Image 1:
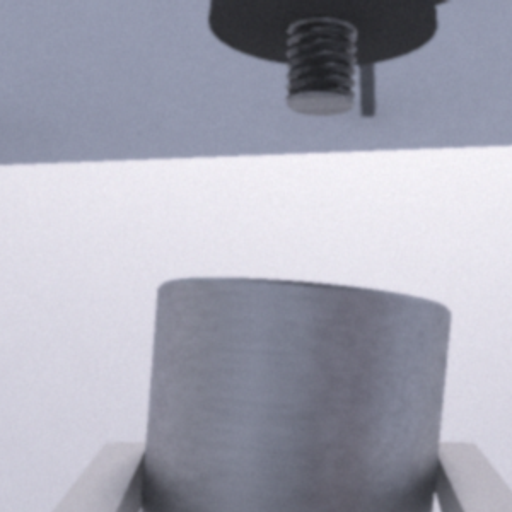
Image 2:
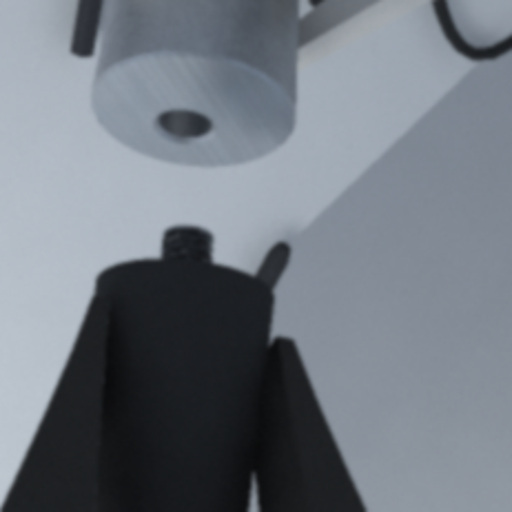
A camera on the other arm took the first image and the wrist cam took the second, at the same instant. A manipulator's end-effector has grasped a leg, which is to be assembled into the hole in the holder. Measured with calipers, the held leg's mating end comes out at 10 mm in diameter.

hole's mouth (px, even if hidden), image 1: [285, 299]
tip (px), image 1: [320, 106]
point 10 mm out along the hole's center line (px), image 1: [290, 231]
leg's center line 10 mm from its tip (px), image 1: [322, 34]
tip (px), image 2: [188, 234]
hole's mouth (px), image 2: [184, 127]
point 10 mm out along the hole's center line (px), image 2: [179, 169]
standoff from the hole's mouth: 27 mm
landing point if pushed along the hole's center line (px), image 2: [201, 113]
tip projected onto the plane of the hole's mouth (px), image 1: [303, 296]
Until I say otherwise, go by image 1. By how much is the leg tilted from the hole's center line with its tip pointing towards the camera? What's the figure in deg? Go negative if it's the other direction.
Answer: 0
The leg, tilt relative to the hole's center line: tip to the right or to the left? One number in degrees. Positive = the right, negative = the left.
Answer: +3
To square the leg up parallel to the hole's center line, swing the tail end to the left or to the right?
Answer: right
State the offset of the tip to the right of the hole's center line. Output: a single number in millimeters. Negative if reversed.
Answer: +3
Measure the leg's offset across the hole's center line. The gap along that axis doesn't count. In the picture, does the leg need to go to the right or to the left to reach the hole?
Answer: It needs to go to the left.
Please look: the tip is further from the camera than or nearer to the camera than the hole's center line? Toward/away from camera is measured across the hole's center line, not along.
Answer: nearer
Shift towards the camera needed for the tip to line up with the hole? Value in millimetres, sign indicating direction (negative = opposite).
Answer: -6
